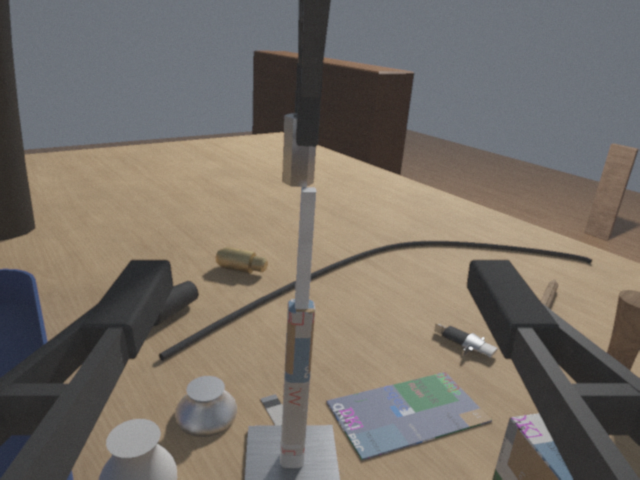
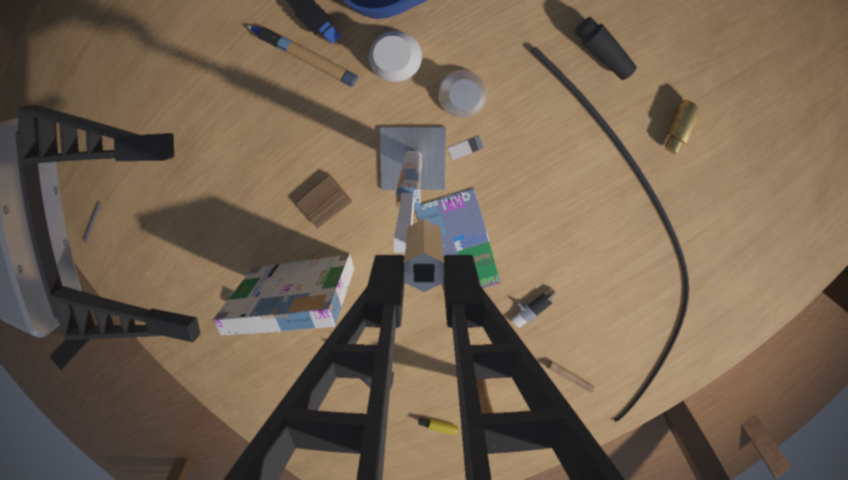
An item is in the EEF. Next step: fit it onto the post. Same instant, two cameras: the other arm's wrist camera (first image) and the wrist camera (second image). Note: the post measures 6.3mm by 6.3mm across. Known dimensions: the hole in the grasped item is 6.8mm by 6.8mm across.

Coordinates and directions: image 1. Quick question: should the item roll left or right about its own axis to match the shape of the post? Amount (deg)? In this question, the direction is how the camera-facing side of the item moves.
0°
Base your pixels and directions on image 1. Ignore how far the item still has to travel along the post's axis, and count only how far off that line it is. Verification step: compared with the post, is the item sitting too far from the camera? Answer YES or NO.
YES
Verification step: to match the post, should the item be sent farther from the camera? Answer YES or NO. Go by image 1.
NO
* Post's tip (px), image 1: (308, 189)
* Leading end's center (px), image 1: (297, 182)
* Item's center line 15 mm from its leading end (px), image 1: (299, 150)
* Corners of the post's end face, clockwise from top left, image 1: (301, 187), (315, 187), (316, 192), (301, 191)
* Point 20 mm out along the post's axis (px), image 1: (311, 144)
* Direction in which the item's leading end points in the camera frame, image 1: [-0.07, 0.91, 0.40]
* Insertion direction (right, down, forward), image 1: [-0.07, 0.91, 0.40]
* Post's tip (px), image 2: (402, 245)
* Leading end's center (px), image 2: (424, 235)
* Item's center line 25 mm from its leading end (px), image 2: (424, 266)
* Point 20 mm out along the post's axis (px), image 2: (399, 270)
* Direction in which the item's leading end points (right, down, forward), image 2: [0.00, -0.41, 0.91]
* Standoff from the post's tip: 0.2 mm
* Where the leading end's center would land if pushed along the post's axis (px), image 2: (424, 235)
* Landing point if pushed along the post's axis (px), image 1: (297, 183)
